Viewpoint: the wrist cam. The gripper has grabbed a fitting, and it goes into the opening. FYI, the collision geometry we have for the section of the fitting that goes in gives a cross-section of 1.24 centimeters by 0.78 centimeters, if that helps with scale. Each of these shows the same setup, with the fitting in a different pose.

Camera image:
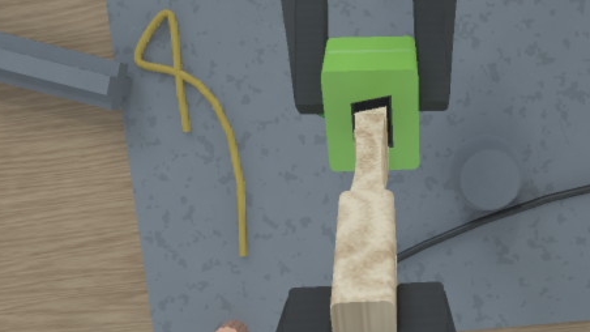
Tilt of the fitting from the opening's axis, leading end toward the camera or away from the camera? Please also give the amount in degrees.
0 degrees
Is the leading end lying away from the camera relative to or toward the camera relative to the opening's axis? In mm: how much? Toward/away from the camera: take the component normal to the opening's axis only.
0 mm
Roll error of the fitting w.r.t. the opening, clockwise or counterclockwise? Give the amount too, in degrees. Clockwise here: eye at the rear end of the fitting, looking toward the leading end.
0 degrees
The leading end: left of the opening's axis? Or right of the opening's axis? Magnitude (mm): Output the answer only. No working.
0 mm
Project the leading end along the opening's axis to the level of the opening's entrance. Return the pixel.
(372, 122)
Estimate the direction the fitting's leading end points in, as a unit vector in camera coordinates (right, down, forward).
[-0.07, -0.57, 0.82]
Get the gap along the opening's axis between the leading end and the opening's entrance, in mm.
3 mm

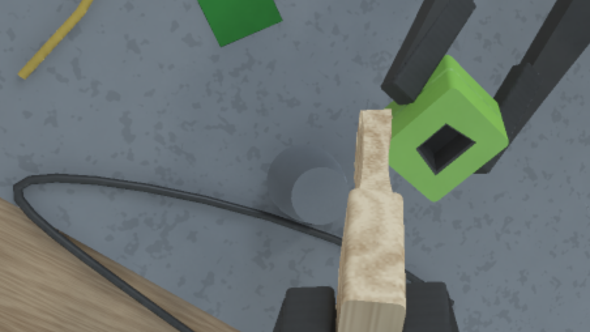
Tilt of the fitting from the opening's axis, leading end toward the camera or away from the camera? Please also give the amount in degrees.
0 degrees
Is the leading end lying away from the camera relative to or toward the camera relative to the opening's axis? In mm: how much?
Toward, 12 mm
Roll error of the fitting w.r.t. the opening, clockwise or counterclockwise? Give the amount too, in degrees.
Counterclockwise, 37 degrees
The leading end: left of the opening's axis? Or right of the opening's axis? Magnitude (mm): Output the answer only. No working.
Left, 19 mm
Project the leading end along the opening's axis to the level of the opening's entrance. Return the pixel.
(373, 112)
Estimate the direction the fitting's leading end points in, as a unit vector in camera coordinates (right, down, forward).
[-0.07, -0.57, 0.82]
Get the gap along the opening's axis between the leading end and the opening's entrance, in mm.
8 mm

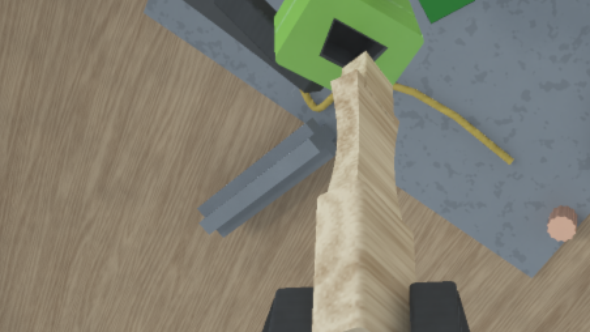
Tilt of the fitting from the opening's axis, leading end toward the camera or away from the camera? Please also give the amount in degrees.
Toward, 9 degrees
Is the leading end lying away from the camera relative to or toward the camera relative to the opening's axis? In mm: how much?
Away, 4 mm
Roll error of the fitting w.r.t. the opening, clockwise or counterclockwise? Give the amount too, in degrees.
Clockwise, 25 degrees
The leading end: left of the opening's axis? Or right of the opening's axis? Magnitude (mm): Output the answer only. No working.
Right, 2 mm
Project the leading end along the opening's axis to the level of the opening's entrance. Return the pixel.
(363, 61)
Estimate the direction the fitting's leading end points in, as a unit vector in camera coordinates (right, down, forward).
[-0.08, -0.75, 0.65]
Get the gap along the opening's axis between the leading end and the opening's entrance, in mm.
7 mm

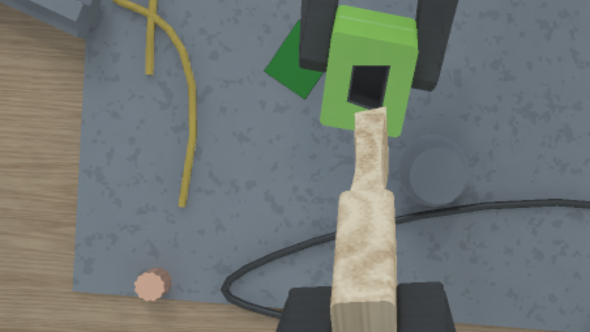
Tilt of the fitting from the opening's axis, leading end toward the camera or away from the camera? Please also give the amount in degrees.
0 degrees
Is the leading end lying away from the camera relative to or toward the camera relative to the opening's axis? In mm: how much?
Toward, 1 mm
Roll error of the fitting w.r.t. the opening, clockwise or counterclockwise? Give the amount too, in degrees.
Counterclockwise, 12 degrees
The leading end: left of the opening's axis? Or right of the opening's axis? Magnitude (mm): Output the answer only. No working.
Right, 2 mm
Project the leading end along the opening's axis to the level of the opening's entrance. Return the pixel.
(374, 85)
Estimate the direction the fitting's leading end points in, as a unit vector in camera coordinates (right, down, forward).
[-0.07, -0.57, 0.82]
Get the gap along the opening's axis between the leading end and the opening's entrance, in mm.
25 mm

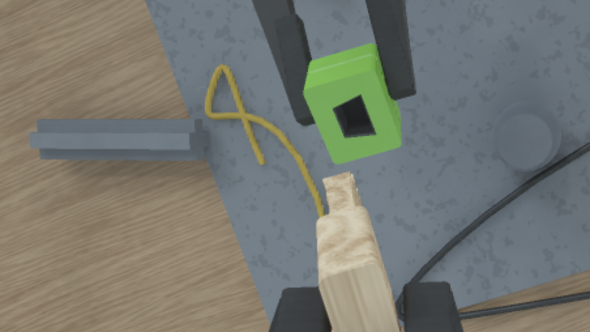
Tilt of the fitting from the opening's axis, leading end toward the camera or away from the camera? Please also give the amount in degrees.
Away, 19 degrees
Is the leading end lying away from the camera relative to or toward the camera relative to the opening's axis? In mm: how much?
Toward, 1 mm
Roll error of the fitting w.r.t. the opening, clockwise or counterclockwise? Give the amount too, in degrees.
Clockwise, 4 degrees
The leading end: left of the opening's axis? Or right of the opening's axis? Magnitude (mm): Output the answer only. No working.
Left, 1 mm
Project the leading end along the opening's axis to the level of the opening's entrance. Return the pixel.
(351, 115)
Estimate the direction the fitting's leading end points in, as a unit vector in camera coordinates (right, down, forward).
[-0.18, -0.28, 0.94]
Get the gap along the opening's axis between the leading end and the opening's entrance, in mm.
48 mm

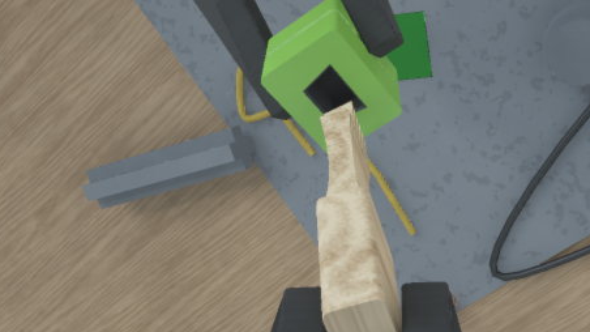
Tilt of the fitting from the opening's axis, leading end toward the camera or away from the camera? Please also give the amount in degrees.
Away, 3 degrees
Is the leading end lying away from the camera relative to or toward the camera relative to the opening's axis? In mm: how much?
Away, 5 mm
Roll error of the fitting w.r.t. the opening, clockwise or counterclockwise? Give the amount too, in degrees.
Clockwise, 21 degrees
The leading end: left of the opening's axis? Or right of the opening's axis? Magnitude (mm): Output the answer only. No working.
Right, 3 mm
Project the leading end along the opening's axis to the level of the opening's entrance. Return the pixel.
(343, 112)
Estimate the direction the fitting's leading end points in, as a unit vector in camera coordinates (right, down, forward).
[-0.17, -0.57, 0.80]
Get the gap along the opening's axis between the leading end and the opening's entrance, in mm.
6 mm

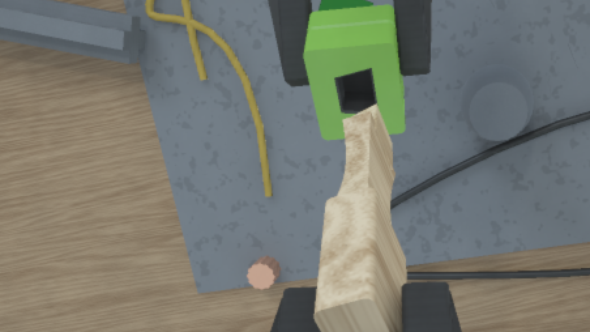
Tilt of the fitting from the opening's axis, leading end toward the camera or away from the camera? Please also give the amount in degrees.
Away, 7 degrees
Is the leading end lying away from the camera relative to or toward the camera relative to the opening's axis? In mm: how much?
Toward, 1 mm
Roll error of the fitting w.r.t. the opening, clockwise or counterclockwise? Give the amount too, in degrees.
Counterclockwise, 12 degrees
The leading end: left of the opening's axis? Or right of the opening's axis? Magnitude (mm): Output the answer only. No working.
Right, 4 mm
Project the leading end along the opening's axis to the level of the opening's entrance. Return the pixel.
(371, 92)
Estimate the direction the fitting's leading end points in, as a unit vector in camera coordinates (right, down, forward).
[-0.07, -0.57, 0.82]
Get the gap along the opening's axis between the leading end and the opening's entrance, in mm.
17 mm

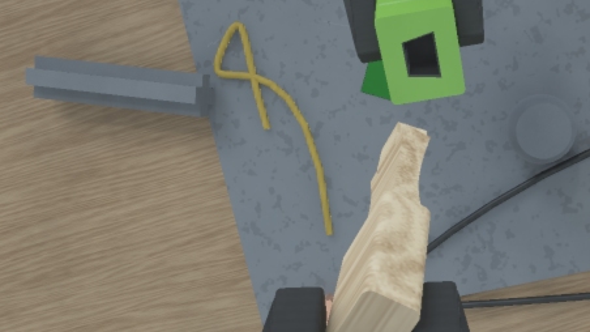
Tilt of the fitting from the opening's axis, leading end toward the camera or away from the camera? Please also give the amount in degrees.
Away, 3 degrees
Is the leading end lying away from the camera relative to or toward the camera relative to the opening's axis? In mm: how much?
Away, 4 mm
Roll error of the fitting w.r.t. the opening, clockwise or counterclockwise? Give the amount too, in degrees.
Clockwise, 38 degrees
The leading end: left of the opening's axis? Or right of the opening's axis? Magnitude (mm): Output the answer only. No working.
Left, 6 mm
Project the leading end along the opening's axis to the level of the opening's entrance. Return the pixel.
(402, 69)
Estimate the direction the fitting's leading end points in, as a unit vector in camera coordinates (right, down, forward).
[0.03, -0.51, 0.86]
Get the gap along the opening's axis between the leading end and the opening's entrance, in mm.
47 mm
